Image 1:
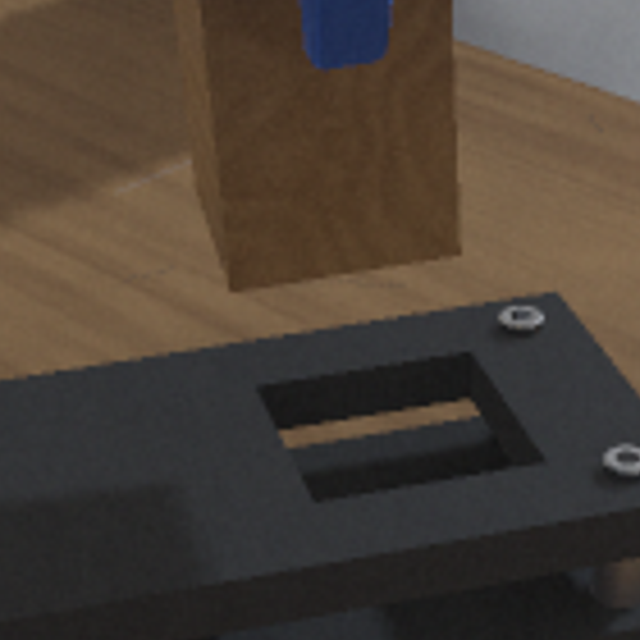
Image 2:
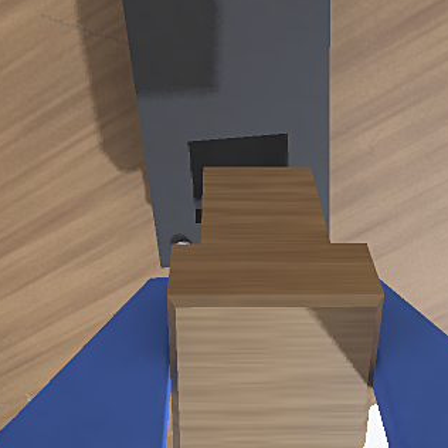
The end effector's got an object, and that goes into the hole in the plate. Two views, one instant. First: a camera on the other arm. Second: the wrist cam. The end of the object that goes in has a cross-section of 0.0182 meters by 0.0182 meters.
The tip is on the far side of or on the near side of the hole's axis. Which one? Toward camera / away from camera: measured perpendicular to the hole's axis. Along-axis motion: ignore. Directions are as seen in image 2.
near side

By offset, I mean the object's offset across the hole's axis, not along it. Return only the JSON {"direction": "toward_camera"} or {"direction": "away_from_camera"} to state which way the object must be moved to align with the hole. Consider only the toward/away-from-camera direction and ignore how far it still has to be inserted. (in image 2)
{"direction": "away_from_camera"}

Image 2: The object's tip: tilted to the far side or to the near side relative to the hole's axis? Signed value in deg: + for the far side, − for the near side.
3

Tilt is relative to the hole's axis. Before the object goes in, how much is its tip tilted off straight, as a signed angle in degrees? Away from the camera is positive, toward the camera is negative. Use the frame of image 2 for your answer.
+3°

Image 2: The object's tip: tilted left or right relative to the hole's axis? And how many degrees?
right, 1 deg

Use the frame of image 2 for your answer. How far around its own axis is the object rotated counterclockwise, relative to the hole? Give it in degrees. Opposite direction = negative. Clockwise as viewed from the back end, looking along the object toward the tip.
-4

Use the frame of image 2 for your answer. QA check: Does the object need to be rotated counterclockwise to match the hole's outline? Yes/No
Yes

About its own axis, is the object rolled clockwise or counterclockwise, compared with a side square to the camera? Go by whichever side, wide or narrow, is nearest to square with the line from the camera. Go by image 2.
clockwise

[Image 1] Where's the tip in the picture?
[323, 221]

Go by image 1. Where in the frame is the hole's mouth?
[396, 423]

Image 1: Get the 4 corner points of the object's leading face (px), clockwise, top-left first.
[195, 188], [408, 154], [460, 255], [230, 293]

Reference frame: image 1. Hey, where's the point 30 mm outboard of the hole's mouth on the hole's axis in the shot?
[392, 88]

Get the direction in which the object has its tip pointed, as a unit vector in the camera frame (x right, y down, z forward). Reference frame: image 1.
[0.08, 0.78, 0.61]

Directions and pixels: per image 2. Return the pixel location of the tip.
[255, 212]

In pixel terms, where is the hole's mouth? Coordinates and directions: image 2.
[240, 179]

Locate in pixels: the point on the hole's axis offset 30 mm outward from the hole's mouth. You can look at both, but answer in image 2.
[252, 281]

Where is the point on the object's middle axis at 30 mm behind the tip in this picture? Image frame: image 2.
[268, 337]

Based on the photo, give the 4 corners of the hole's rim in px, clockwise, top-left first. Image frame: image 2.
[187, 141], [287, 133], [290, 215], [195, 223]

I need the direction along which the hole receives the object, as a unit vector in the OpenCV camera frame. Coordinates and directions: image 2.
[-0.04, -0.45, 0.89]

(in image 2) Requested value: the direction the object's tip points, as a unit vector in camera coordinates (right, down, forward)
[-0.01, -0.41, 0.91]

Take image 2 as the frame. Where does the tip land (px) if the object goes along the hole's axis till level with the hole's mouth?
[247, 156]

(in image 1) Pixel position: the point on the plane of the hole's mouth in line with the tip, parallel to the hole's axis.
[329, 423]
